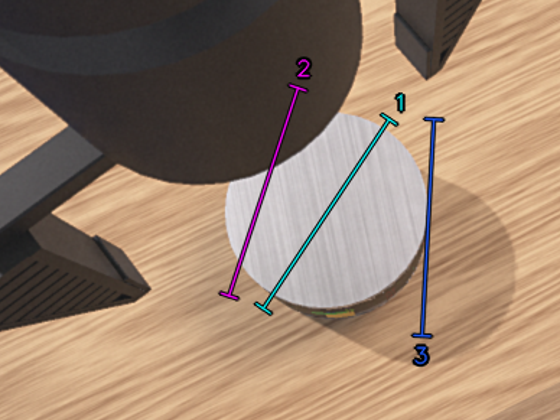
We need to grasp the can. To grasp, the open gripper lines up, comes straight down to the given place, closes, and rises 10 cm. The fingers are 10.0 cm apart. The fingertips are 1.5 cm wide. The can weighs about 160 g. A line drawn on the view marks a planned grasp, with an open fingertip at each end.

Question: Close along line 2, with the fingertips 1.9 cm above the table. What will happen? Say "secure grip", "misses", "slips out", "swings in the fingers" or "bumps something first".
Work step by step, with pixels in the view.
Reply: Open fingertips: (229, 295) and (297, 88)
Way in: clear.
The fingers overlap it by 1.6 cm from their tips.
They meet a corner or a slope.
That's too steep for friction to hold.
Answer: slips out
